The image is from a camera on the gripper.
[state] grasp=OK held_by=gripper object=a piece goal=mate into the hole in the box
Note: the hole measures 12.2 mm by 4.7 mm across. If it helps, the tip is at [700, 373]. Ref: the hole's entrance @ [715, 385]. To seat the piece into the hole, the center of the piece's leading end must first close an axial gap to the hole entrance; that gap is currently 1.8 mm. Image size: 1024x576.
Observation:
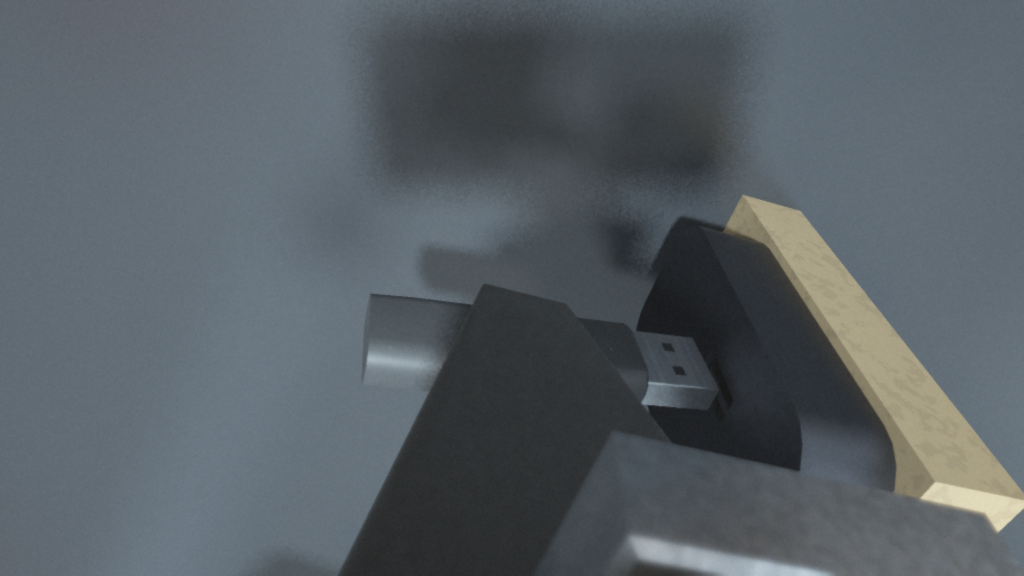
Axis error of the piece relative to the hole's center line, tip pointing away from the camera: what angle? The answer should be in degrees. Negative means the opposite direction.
4

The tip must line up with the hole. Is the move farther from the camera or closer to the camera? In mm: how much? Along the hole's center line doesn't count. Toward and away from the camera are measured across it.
2.1 mm closer

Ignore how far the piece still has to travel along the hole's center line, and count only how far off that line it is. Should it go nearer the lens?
Yes

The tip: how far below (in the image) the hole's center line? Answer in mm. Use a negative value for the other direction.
-1.3

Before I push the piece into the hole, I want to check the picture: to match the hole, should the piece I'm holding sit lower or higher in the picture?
lower

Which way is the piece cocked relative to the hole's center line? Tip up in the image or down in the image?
Up

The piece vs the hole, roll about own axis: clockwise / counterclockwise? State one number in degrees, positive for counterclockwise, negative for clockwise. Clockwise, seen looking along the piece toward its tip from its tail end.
-1
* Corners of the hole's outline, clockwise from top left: [711, 348], [734, 401], [719, 424], [699, 370]
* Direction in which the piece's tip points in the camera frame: [0.96, 0.13, 0.26]
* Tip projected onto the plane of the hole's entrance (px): [710, 375]
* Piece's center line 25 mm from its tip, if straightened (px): [549, 338]
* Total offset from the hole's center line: 2.5 mm
